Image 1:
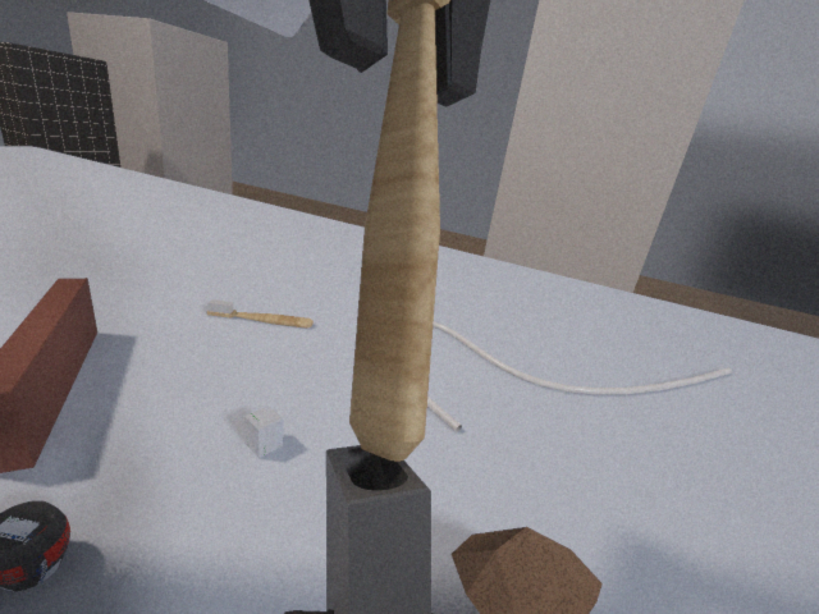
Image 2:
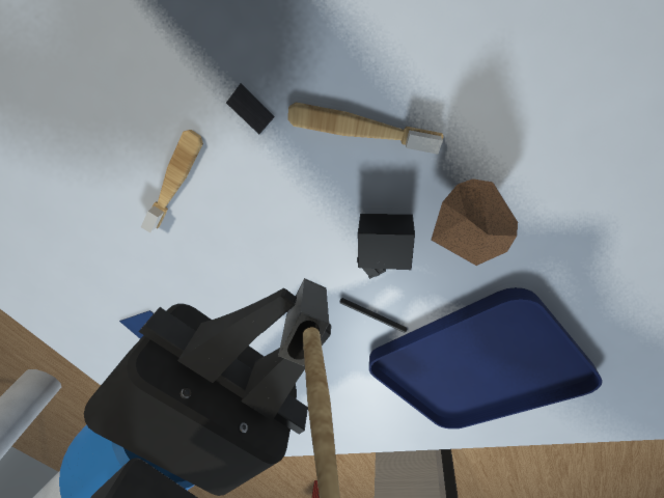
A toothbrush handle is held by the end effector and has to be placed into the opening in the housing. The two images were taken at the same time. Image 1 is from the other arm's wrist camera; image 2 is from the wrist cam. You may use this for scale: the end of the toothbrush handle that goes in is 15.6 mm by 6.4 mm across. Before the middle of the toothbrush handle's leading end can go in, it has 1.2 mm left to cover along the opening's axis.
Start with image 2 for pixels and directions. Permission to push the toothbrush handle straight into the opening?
No. Tilt the toothbrush handle's back end 4.4° to the left, pivoting on its leading end. Turn it 30.7° clockwise, as seen from its back end. Move the toothbrush handle 3.2 mm to the left and 1.0 mm further from the camera. Then slide it straight in.

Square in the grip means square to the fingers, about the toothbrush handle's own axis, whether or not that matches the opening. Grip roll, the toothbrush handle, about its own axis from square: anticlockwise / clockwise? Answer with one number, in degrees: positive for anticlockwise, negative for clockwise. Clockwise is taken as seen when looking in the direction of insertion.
7.4
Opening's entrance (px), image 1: (372, 465)
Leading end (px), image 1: (383, 452)
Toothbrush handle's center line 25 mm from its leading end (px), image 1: (394, 308)
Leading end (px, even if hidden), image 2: (311, 339)
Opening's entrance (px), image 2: (303, 340)
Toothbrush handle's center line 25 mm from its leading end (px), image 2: (316, 382)
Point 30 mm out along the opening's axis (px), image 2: (299, 391)
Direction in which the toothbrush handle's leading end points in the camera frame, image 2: [-0.13, -0.27, 0.95]
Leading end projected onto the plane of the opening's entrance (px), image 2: (311, 338)
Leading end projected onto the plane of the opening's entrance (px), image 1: (383, 459)
